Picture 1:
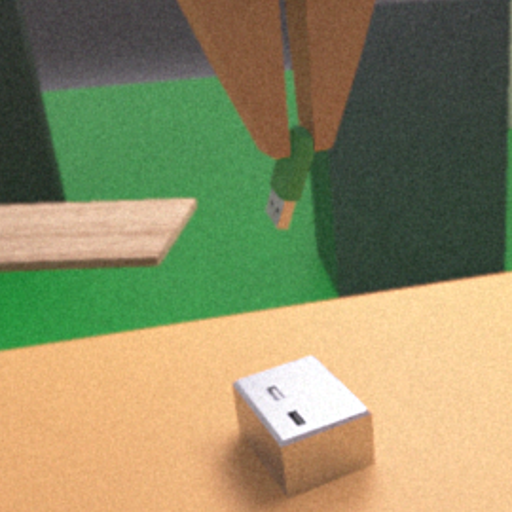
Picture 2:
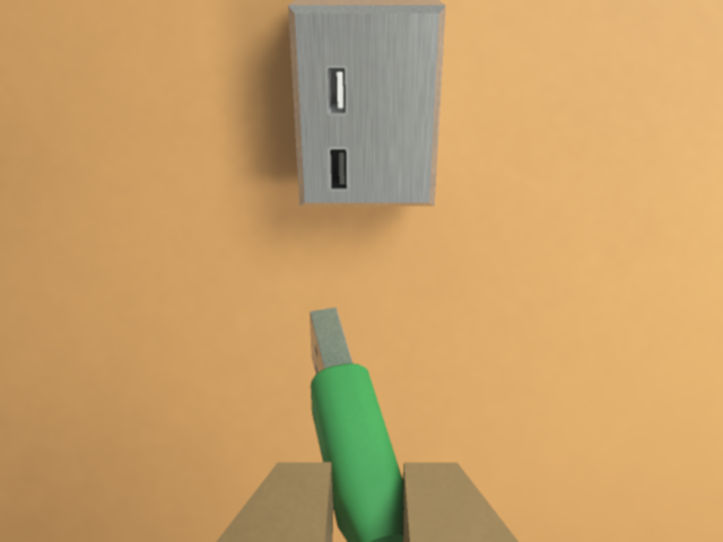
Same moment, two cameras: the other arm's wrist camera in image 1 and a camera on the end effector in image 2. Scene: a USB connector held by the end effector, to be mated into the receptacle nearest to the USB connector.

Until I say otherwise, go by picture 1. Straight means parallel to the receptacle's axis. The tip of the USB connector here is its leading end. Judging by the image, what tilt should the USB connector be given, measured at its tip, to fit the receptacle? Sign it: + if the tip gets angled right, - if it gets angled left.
19.4°
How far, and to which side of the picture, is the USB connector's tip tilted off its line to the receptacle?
19.4° to the left
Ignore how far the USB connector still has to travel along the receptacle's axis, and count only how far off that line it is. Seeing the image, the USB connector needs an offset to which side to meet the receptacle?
The left
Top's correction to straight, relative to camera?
10.4° away from the camera.
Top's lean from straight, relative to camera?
10.4° toward the camera.
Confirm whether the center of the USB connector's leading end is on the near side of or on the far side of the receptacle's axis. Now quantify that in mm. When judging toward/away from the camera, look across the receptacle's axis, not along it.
Far side, 1.5 mm
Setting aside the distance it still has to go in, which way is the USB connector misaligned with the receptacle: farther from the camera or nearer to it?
Farther
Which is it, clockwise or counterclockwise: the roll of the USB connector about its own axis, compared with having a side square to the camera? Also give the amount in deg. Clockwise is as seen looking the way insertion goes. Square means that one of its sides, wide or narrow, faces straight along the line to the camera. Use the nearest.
Counterclockwise, 30.4 degrees
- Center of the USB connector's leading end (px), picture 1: x=276, y=219
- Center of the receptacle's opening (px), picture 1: x=296, y=418
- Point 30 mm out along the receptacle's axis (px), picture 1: x=289, y=356
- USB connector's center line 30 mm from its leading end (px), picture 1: x=297, y=148
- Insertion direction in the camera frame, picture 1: [0.04, 0.90, 0.43]
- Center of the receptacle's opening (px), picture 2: x=338, y=169
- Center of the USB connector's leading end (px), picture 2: x=323, y=332
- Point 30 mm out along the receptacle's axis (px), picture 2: x=333, y=207
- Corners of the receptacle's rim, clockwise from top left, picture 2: x=329, y=149, x=346, y=149, x=347, y=189, x=331, y=189
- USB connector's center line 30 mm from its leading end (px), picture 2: x=368, y=500
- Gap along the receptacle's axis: 88.2 mm
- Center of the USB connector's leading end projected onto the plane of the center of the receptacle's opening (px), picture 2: x=342, y=165
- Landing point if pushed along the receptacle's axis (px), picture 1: x=297, y=416
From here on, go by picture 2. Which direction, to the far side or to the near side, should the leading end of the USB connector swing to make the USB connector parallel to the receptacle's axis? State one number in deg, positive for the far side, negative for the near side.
+14.5
